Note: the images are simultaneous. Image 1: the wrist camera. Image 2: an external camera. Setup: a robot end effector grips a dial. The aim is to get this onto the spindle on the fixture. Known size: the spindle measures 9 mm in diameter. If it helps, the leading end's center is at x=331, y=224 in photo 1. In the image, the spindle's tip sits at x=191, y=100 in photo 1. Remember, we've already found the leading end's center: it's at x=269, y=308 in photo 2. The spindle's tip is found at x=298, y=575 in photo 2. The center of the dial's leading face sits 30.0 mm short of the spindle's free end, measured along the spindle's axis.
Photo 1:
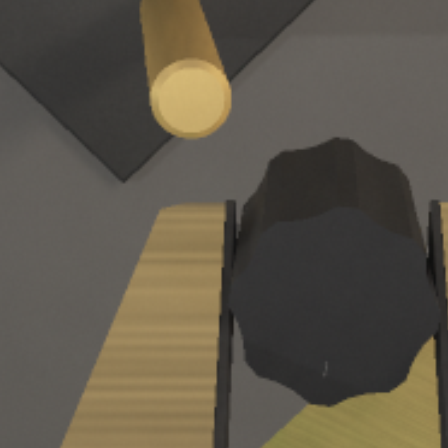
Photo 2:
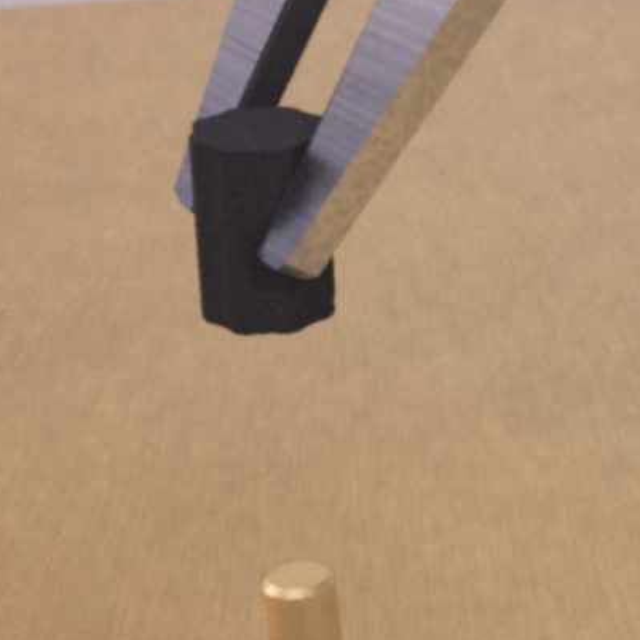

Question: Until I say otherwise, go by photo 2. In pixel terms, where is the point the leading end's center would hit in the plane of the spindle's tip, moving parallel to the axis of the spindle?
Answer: x=294, y=532

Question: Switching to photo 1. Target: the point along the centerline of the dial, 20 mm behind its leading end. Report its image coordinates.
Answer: x=333, y=294

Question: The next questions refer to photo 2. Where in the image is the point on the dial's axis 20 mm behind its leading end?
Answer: x=260, y=154

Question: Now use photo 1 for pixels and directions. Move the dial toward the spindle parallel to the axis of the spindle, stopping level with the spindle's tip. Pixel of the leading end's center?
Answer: x=294, y=146

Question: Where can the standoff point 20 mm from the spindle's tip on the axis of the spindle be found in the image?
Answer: x=201, y=144

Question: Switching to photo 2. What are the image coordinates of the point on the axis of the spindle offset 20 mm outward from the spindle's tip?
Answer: x=281, y=421

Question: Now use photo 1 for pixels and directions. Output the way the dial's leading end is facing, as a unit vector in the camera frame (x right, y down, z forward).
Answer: [0.00, -0.29, 0.96]

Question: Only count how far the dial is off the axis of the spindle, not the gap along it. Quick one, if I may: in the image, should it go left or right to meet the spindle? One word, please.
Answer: left

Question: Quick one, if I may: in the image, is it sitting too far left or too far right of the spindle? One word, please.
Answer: right

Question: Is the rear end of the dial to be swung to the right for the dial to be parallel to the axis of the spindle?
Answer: Yes

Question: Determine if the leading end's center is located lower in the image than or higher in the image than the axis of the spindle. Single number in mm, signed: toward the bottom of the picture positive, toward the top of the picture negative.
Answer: 5.5
